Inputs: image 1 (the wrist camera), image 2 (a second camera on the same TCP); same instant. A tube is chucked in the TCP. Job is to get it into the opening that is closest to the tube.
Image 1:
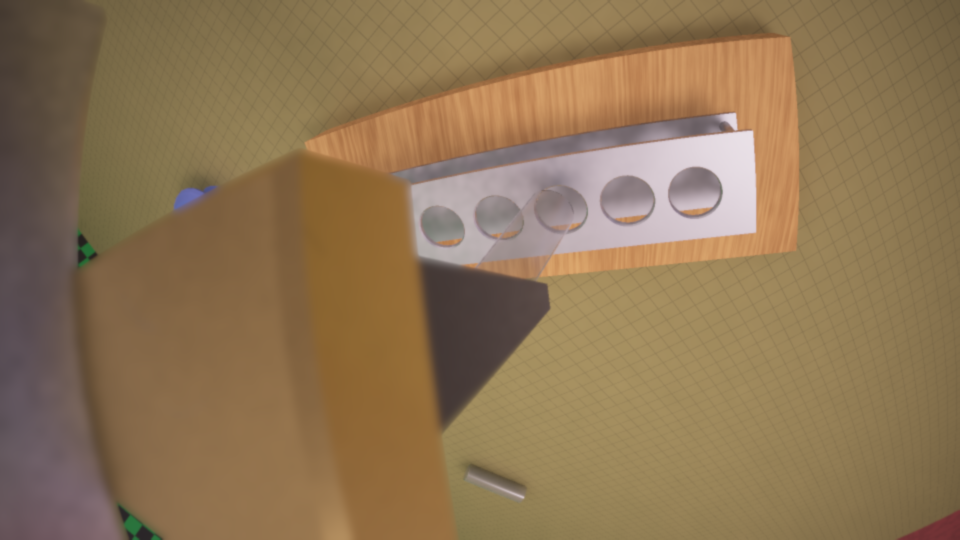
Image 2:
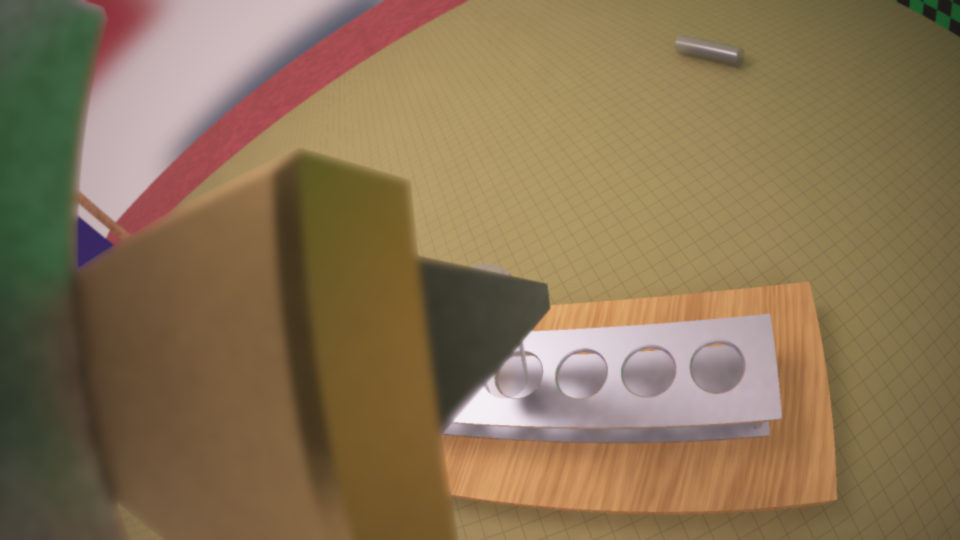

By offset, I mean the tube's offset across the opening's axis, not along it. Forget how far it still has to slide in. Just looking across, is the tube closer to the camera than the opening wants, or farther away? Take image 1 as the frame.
closer

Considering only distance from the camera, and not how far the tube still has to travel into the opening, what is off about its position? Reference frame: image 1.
It is too close to the camera

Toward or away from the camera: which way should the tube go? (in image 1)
Away from the camera

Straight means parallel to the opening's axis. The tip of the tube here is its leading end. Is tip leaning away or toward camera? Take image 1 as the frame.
toward

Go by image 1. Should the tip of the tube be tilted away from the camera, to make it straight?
Yes

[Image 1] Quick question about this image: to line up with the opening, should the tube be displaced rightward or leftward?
It should be displaced rightward.

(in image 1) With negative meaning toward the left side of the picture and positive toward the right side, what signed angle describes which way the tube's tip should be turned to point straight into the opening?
-10.8°

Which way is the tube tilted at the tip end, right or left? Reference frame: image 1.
Right

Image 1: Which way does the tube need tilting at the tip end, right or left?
Left
